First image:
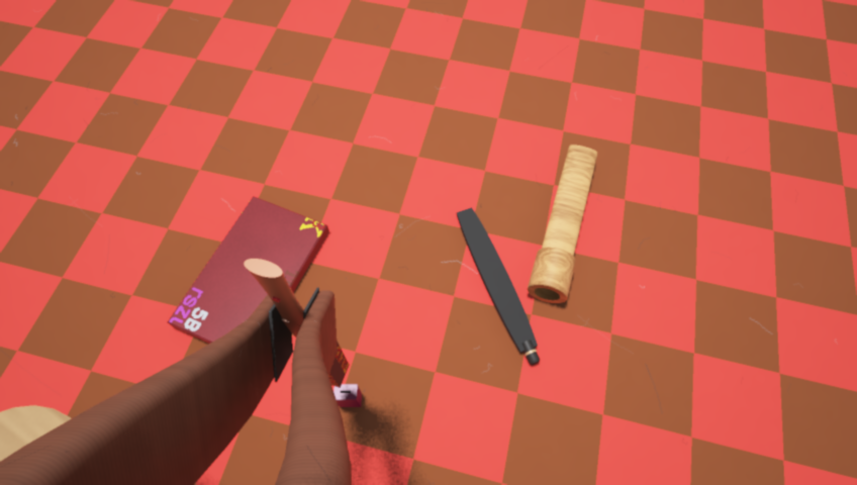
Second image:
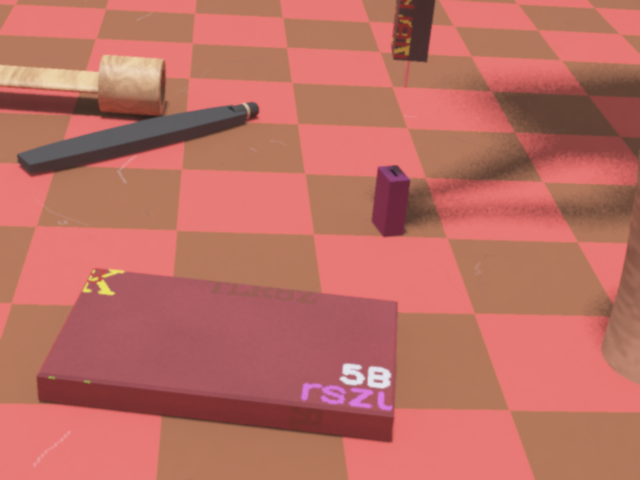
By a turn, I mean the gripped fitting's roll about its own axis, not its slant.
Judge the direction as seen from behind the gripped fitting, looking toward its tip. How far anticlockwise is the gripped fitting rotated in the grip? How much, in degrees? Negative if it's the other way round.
-18
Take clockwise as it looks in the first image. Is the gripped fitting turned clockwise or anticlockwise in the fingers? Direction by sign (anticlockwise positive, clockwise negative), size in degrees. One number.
-18
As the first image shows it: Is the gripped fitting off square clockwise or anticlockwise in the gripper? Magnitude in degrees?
clockwise, 18°
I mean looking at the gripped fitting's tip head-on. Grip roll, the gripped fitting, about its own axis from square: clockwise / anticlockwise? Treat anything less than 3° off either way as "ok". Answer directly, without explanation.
anticlockwise
